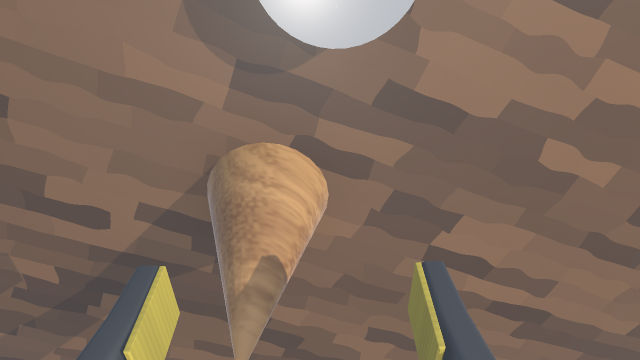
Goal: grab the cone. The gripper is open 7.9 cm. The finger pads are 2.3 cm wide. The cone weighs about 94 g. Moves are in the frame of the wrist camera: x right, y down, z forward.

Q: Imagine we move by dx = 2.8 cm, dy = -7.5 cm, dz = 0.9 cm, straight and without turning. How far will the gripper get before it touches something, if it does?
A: All the way

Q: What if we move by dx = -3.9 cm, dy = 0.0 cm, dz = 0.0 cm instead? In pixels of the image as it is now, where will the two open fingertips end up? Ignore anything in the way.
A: [57, 290] and [295, 286]

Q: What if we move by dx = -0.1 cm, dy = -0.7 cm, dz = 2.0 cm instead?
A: [190, 258] and [397, 255]

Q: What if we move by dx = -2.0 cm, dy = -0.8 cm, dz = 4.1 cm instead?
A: [160, 247] and [343, 244]

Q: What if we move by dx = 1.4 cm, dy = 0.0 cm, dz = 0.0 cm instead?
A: [217, 290] and [454, 286]
